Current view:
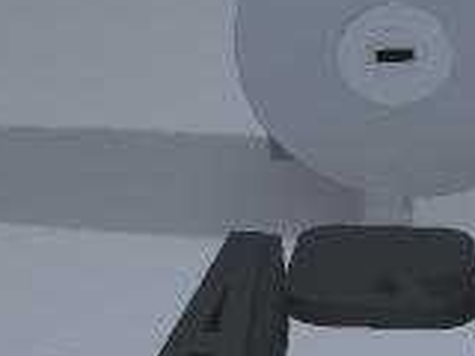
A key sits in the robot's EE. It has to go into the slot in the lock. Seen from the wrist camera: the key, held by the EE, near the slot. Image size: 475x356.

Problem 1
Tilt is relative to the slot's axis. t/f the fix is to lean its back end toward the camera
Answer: false

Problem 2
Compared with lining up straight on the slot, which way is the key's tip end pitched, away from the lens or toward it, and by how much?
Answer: Away from the lens, 13°

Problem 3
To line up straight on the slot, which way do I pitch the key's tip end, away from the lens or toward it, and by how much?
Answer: Toward the lens, 13°
